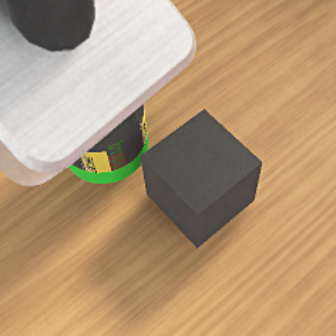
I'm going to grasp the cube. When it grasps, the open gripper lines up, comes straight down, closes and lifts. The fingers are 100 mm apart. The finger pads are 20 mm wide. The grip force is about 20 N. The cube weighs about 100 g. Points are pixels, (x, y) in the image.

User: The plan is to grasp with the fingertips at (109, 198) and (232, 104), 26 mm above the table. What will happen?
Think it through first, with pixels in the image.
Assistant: Way in: clear.
The fingers overlap it by 22 mm from their tips.
Width at the pads: 48 mm
Once gripped, the pads press on it head-on.
Weight: about 100 g
Center of mass: (200, 179), 22 mm horizontally from the middle of where it's gripped
The pads can hold that.
Answer: It's held firmly, and lifts cleanly.
